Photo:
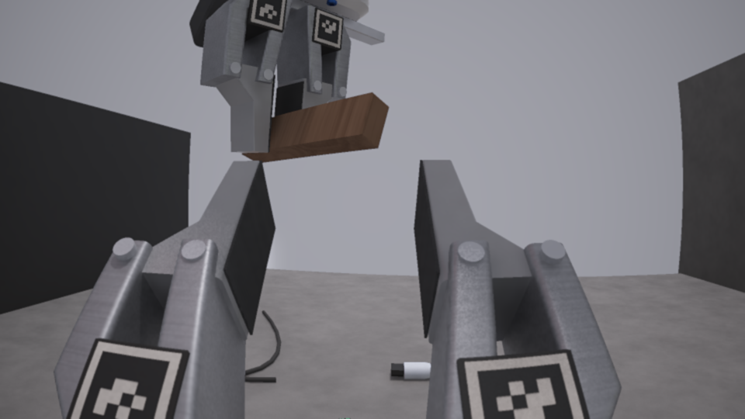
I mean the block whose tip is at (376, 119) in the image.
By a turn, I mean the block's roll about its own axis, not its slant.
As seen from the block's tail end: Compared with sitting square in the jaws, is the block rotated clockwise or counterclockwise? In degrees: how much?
Counterclockwise, 21°
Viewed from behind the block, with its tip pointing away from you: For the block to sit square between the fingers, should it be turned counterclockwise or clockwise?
Clockwise
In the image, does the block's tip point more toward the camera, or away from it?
Toward
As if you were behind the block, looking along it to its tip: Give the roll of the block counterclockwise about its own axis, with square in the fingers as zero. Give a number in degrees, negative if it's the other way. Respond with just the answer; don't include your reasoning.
21
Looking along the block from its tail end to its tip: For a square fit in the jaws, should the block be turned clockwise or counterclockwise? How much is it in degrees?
Clockwise, 21°
